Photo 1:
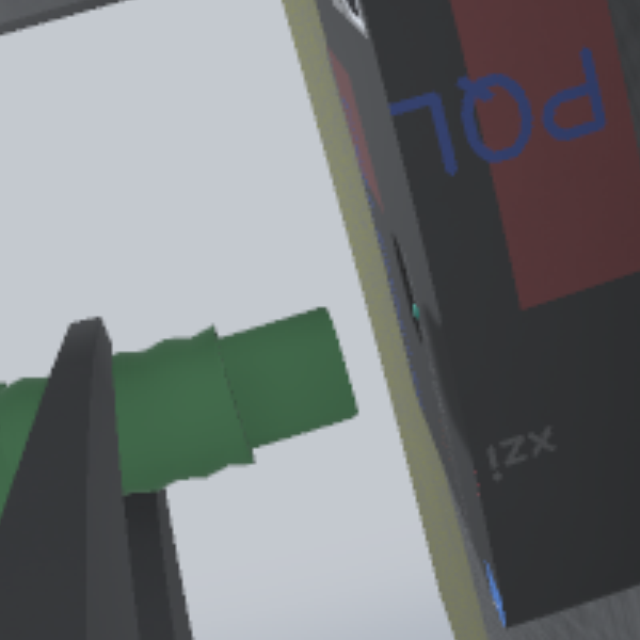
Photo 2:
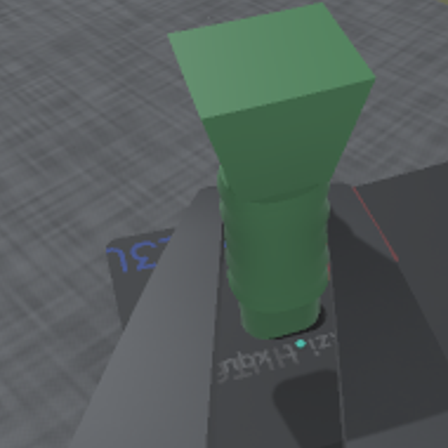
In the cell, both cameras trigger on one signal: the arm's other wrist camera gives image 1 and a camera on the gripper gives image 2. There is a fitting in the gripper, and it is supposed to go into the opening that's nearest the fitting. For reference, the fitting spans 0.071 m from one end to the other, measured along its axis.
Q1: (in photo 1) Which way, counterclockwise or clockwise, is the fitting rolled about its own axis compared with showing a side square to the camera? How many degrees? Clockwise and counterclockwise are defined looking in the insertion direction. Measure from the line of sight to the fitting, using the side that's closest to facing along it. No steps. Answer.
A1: Clockwise, 24°
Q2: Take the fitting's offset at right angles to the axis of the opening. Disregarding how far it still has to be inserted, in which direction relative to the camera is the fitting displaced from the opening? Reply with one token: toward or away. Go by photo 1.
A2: toward
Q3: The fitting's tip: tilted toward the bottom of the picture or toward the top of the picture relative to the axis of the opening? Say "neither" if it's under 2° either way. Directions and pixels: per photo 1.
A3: Up
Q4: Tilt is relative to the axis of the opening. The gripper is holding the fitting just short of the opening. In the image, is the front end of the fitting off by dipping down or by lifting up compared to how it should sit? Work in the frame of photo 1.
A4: up
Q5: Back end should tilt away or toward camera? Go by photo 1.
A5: away
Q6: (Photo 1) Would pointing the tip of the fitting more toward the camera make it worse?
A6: No
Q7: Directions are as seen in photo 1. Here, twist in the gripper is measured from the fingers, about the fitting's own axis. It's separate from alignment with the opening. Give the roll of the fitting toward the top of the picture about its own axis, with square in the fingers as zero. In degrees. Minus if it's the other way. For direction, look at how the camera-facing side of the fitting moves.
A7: 18
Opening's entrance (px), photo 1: (407, 290)
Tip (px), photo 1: (342, 361)
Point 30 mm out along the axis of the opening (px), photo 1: (203, 345)
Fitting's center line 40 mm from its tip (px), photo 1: (60, 442)
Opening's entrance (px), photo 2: (289, 318)
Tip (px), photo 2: (280, 317)
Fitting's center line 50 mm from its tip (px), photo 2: (271, 150)
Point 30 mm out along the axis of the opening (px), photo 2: (284, 228)
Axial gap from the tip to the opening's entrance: 11.5 mm
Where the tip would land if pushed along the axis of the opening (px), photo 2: (282, 349)
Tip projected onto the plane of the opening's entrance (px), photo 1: (424, 338)
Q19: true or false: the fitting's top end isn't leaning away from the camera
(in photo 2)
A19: true
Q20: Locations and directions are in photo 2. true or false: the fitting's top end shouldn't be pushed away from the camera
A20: false
